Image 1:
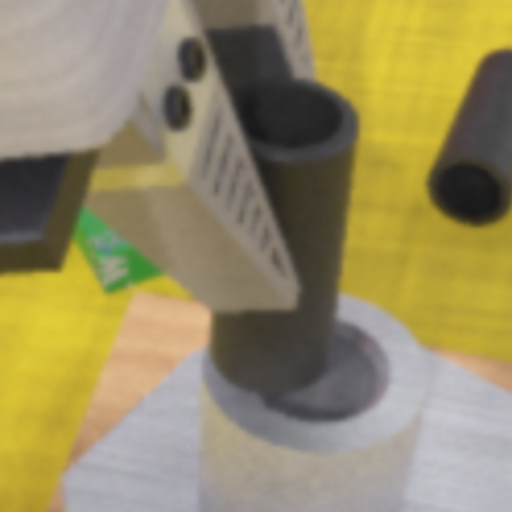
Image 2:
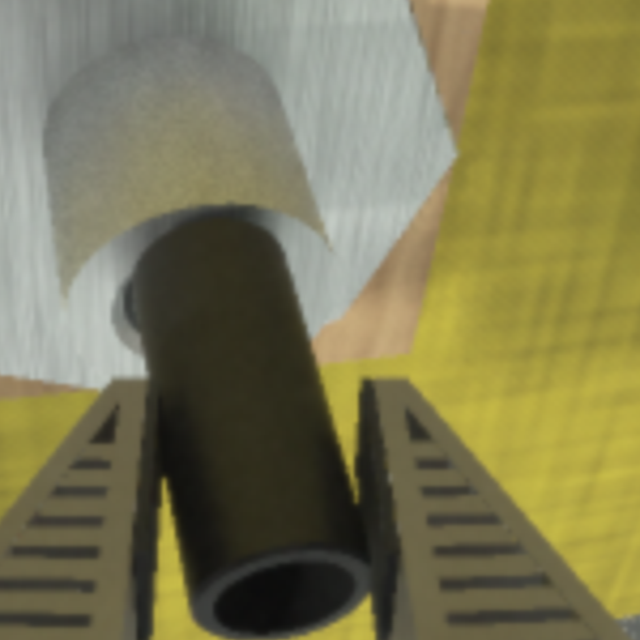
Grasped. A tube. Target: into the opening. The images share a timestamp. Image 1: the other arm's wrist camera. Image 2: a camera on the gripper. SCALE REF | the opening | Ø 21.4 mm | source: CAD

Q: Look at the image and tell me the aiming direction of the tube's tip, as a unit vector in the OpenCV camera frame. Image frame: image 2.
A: [-0.18, -0.71, 0.69]

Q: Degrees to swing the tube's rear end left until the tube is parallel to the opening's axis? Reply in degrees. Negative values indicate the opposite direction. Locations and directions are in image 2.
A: 0

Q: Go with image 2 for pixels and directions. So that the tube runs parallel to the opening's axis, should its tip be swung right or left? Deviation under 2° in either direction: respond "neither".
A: neither

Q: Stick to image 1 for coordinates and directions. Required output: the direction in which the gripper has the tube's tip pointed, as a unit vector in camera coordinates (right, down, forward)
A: [-0.09, 0.61, 0.78]

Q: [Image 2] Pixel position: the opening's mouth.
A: (203, 305)

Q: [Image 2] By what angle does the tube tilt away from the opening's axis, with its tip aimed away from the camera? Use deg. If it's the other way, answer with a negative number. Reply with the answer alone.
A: 0

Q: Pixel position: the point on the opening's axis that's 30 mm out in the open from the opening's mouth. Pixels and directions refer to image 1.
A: (331, 229)

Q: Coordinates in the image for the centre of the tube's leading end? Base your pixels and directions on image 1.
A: (270, 349)

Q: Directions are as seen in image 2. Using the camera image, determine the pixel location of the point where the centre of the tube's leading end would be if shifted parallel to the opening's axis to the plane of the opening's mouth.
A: (207, 265)

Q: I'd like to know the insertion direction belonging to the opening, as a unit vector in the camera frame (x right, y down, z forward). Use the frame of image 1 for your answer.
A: [-0.09, 0.62, 0.78]

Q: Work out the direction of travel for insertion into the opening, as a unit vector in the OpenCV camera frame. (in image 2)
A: [-0.18, -0.71, 0.68]

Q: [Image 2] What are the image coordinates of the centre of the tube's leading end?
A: (209, 275)

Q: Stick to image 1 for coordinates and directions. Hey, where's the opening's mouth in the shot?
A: (315, 367)

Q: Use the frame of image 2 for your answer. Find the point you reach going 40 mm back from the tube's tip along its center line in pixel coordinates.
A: (270, 535)

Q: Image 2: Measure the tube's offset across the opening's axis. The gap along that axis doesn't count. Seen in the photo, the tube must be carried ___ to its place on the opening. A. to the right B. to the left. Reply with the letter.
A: B

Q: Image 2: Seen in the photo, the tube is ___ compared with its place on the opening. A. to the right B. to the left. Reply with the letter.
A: A

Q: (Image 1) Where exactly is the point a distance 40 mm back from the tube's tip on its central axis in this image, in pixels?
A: (285, 159)

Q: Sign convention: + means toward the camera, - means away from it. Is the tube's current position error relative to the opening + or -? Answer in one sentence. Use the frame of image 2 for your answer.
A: The error is +.

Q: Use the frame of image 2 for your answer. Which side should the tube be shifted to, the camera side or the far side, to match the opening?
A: The far side, 7.6 mm.

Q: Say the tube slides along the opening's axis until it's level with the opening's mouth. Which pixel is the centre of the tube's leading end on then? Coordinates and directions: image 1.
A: (270, 357)

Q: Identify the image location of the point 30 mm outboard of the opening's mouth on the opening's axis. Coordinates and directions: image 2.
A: (246, 488)

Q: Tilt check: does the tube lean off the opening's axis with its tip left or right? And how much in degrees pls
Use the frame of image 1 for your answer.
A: 0°

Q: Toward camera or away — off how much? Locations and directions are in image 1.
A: 1.2 mm away from the camera.

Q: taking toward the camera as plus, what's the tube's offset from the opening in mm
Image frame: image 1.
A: -1.2 mm

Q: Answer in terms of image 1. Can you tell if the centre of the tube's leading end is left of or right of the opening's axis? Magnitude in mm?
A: left, 7.7 mm

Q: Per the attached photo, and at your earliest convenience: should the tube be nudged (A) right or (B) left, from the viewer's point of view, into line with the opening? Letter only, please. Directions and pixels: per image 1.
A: A
